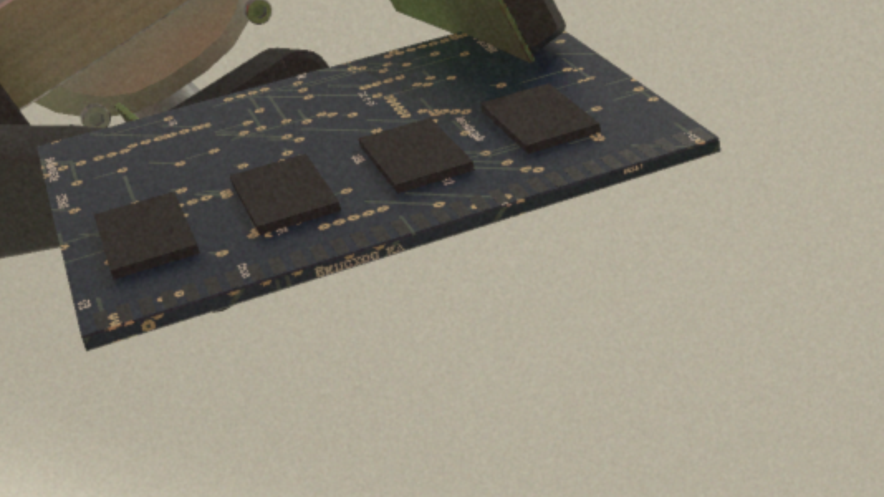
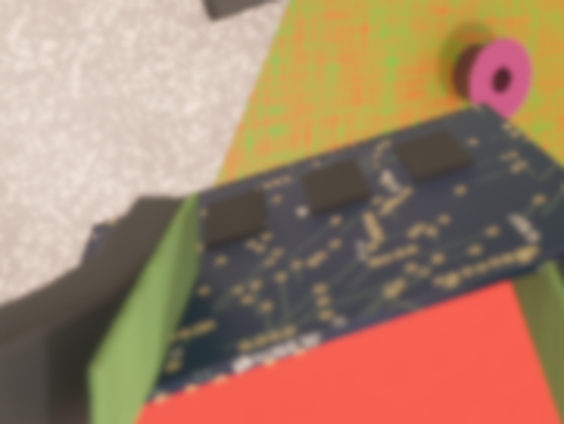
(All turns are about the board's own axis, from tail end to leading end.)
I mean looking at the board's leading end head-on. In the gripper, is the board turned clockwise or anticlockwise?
clockwise
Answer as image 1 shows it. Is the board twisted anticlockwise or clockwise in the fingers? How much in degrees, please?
17° clockwise
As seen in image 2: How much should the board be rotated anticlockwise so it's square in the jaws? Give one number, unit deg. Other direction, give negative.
-17
